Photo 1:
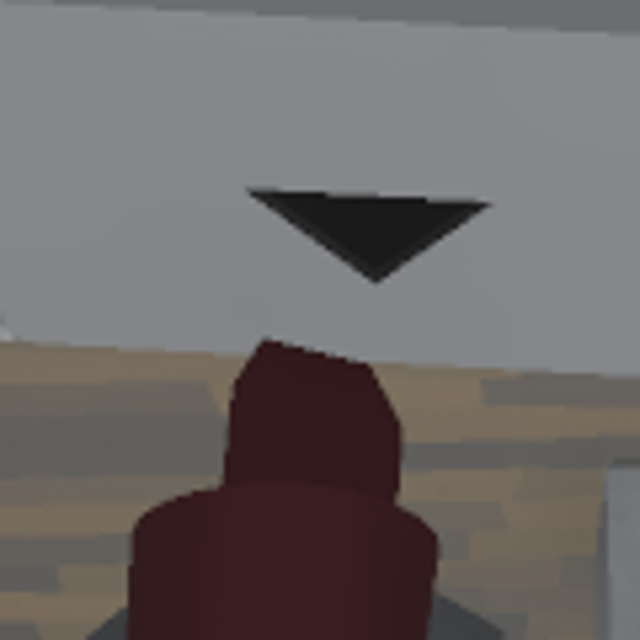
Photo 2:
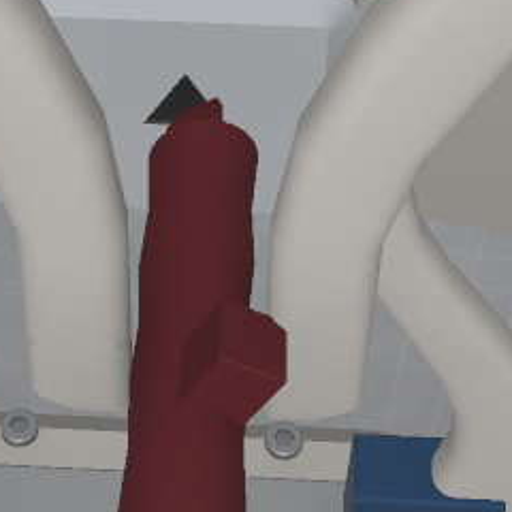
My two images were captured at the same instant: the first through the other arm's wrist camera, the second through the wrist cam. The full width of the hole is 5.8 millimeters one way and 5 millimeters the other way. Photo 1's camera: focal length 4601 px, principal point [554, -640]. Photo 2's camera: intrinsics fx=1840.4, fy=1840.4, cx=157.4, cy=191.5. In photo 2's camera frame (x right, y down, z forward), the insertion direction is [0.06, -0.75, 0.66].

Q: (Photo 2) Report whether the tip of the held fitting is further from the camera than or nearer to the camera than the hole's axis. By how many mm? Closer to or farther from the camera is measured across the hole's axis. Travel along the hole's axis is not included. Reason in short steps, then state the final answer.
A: Photo 2: tip at [205, 111], hole at [185, 108]
Photo 1: tip at [302, 362], hole at [370, 226]
Let g be the gap along the axis, d the offset away from photo 2's camera, and s the offset to the right in photo 2
s ≈ 1.6 mm
In photo 2 it looks 0.1 mm out along the axis: 0.72 g + 0.69 d - 0.01 s = 0.1
In photo 1 it looks 3.6 mm out along the axis: 0.91 g - 0.41 d + 0.02 s = 3.6
Solving: g = 2.7 mm, d = -2.7 mm
=> 2.7 mm nearer
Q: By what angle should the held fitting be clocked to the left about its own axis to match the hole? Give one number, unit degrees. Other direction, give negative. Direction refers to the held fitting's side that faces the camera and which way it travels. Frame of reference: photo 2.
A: +27
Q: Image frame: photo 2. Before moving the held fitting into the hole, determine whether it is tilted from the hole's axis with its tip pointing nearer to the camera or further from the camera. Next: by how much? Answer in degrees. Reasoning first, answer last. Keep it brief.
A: Tip at [205, 111]
30 mm back along its center line: [185, 454]
If it were straight, that would be at [185, 454]
The difference has a component of 0.0 px nearer to the camera
At about 8.75 px/mm, that's 0.0 / 8.75 = 0.0 mm
Its tail end leans asin(0.0 / 30) = 0° that way
=> 0°
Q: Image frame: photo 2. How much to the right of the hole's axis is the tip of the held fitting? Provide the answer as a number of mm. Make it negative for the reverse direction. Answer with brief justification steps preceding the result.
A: Tip at [205, 111], hole at [185, 108]
Gap along the axis ≈ 2.7 mm
Pushed straight in, it lands at [207, 84]
Its miss has a component of 20.7 px to the right
Scale that way ≈ 13.27 px/mm
Offset = 20.7 / 13.27 = 1.6 mm
=> +1.6
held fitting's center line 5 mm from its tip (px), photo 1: [284, 547]
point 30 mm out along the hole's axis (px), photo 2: [161, 440]
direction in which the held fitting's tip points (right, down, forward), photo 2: [0.06, -0.75, 0.66]
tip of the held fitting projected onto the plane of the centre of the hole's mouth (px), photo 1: [311, 264]
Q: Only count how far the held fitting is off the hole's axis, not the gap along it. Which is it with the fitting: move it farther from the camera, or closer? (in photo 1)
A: Move it closer to the camera, 2.7 mm.
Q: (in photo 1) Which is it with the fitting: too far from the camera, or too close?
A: Too far from the camera, 2.7 mm.
